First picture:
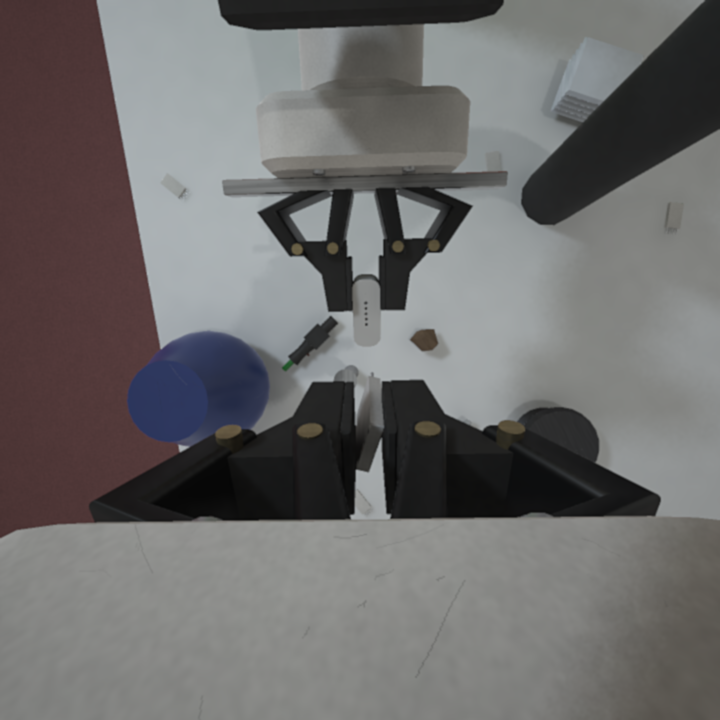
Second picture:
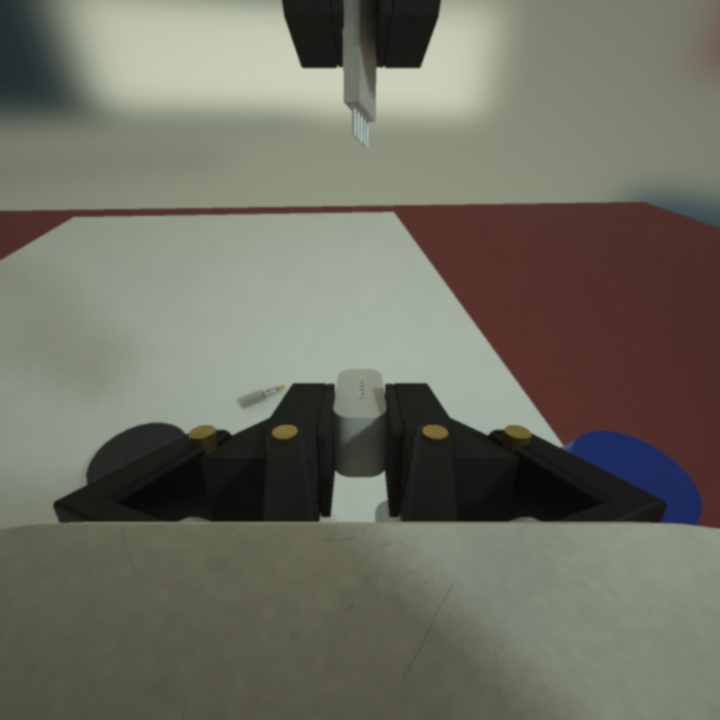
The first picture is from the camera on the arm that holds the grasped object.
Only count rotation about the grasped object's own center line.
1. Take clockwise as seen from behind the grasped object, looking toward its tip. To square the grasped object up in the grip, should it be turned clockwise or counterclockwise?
Counterclockwise

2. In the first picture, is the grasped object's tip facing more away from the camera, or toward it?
Away

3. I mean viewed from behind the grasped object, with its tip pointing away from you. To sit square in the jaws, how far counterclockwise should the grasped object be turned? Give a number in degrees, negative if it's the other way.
17

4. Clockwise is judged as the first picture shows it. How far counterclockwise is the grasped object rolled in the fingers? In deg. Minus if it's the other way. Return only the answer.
-17
